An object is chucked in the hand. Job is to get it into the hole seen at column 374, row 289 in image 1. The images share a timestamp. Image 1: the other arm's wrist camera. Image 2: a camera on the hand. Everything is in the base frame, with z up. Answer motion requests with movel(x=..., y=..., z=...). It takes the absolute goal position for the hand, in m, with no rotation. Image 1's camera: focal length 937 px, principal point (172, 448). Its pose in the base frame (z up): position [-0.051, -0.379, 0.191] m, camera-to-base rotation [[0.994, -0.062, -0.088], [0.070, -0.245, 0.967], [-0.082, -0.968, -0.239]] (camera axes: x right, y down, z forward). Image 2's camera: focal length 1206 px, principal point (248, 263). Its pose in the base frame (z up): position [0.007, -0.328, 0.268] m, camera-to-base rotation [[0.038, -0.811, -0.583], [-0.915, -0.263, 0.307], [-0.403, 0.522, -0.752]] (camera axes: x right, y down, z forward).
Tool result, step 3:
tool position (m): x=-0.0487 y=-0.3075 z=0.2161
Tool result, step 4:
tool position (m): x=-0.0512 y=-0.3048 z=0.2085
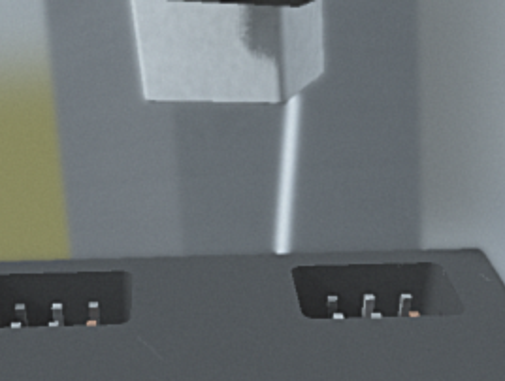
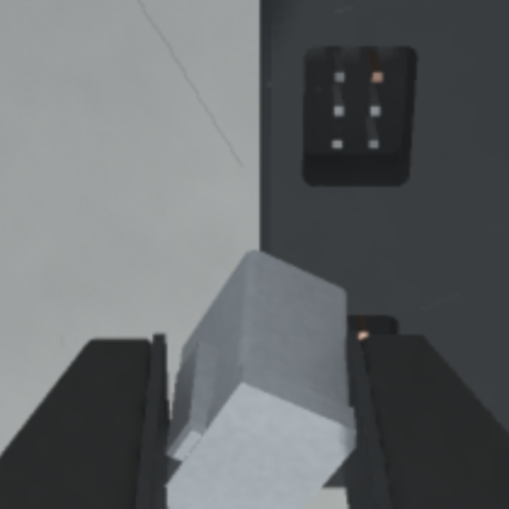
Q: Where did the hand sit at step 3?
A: x=-0.0487 y=-0.3075 z=0.2161
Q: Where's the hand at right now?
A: x=-0.0512 y=-0.3048 z=0.2085
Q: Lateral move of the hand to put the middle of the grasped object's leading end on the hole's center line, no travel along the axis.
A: movel(x=-0.0401, y=-0.3112, z=0.2048)
